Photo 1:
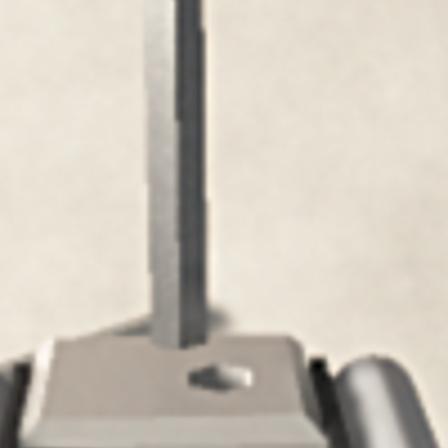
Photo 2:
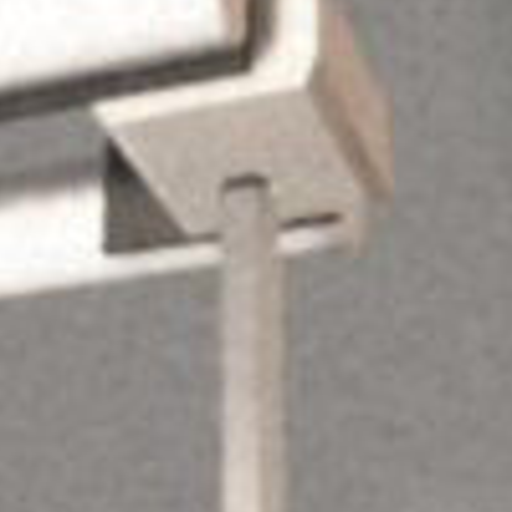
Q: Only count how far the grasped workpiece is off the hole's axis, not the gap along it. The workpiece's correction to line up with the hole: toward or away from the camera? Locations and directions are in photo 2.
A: Away
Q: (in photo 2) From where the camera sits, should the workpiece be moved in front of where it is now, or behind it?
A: behind
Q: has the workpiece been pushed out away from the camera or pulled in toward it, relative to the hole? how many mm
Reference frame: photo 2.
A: pulled in toward the camera, 5 mm
